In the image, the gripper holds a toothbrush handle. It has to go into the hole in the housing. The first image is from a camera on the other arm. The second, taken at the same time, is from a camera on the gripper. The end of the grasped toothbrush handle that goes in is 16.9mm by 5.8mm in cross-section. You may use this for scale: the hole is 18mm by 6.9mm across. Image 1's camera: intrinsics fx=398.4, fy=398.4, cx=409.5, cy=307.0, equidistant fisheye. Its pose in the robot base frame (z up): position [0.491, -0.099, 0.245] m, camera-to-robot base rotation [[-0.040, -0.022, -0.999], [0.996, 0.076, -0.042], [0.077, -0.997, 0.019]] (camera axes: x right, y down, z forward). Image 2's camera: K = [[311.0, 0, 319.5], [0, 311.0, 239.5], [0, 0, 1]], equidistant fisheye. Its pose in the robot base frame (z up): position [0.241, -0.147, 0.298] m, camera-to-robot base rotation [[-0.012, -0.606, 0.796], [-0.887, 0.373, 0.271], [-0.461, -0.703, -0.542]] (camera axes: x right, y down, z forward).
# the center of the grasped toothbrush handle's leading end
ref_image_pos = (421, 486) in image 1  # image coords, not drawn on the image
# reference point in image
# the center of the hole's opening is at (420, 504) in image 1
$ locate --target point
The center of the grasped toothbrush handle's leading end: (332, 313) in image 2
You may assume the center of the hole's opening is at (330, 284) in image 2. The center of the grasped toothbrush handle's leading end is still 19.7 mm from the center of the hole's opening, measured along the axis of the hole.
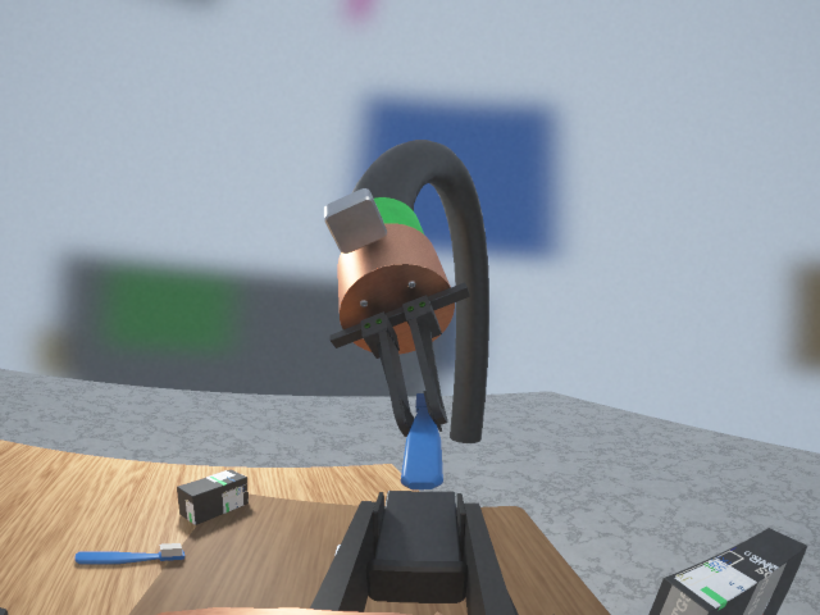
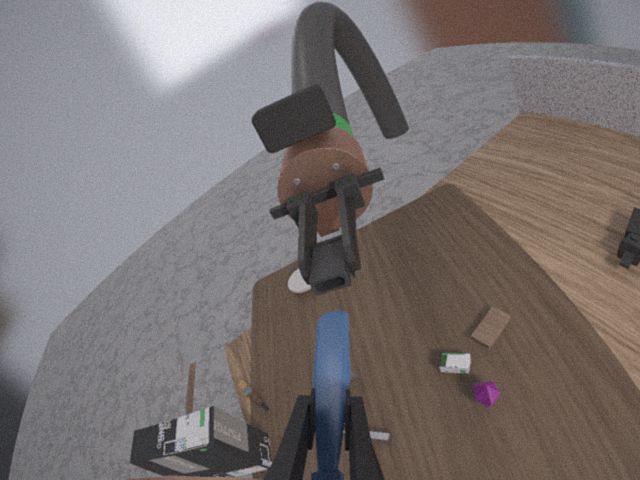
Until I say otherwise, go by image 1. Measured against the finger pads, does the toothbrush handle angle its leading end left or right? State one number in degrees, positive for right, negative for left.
1
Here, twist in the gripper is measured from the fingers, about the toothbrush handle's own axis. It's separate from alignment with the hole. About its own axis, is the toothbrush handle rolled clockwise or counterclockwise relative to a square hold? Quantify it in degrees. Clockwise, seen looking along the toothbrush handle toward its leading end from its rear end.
20 degrees counterclockwise
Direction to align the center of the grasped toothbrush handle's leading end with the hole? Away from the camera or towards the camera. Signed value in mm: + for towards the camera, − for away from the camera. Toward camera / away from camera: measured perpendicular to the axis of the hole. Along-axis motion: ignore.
4.8
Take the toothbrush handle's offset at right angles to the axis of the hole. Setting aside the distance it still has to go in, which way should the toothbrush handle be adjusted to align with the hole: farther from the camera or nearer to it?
Nearer
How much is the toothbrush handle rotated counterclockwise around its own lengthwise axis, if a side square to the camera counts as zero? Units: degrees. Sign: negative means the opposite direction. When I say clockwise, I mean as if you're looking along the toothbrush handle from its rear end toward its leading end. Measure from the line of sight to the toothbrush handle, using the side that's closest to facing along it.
-4
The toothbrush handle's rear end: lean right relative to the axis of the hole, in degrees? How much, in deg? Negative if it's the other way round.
0
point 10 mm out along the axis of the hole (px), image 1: (421, 488)
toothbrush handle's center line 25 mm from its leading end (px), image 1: (422, 456)
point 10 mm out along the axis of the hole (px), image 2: (329, 295)
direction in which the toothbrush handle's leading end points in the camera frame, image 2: [0.05, -0.51, 0.86]
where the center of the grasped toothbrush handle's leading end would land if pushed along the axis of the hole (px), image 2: (333, 290)
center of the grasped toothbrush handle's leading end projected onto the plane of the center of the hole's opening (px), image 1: (420, 515)
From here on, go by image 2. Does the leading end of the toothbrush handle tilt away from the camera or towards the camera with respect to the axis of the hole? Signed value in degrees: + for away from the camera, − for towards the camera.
0
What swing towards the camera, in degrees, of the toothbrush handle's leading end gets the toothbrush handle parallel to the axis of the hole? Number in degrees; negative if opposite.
0
